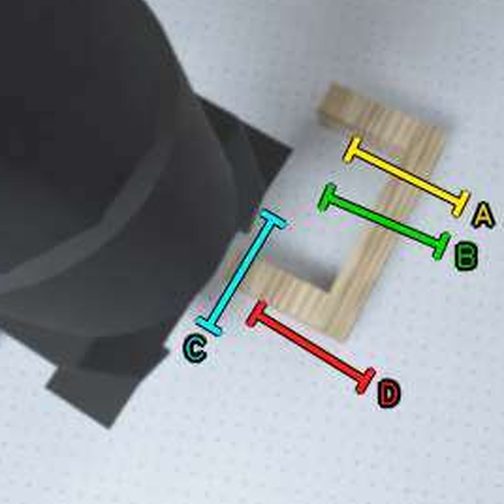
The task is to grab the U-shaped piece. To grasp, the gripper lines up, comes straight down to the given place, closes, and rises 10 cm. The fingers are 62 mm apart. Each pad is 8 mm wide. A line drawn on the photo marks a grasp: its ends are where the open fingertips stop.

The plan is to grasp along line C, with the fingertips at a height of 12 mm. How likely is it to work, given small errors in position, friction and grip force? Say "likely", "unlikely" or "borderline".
likely
